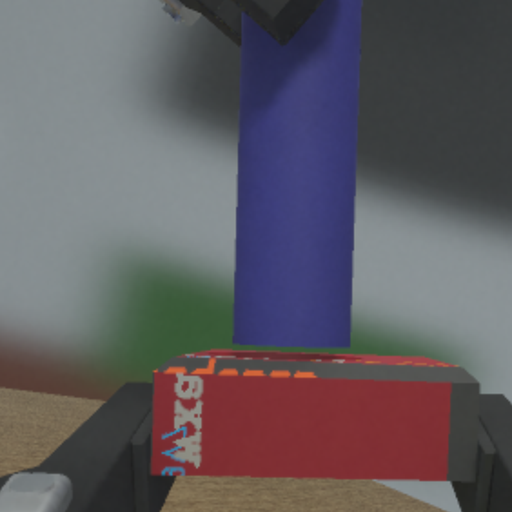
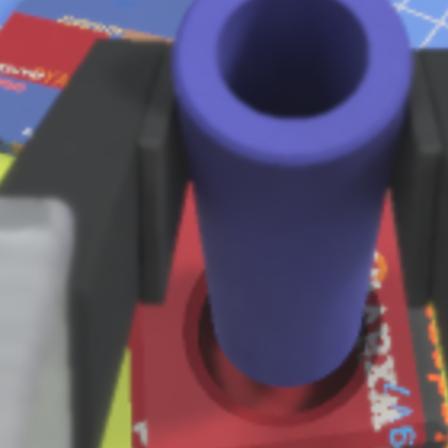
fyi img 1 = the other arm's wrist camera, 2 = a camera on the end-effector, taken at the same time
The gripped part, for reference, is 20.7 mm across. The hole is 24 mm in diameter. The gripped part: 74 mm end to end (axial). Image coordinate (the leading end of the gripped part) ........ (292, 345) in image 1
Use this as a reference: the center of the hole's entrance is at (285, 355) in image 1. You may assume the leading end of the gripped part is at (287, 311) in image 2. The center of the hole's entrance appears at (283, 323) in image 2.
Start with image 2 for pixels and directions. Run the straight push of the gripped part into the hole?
Not yet. Move the gripped part 1 mm toward the camera. Then guide it straight in.

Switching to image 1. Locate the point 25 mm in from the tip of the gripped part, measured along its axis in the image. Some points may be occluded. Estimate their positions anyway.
(296, 203)

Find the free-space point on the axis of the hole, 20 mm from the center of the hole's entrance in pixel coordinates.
(289, 243)

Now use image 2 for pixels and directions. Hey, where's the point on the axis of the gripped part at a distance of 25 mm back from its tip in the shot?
(289, 249)

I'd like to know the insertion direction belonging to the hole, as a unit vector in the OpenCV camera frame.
[-0.08, 0.53, 0.84]

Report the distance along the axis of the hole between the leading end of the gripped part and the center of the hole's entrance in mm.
2 mm

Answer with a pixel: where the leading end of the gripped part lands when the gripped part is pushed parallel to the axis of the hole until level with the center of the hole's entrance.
(287, 315)

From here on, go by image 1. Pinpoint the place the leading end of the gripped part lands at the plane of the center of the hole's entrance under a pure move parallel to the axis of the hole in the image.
(291, 356)

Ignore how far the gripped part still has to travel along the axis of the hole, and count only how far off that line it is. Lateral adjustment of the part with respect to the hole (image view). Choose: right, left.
Left

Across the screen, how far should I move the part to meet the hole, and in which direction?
1 mm to the left

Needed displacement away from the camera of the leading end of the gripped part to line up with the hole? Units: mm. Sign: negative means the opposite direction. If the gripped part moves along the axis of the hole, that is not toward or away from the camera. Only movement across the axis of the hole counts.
1
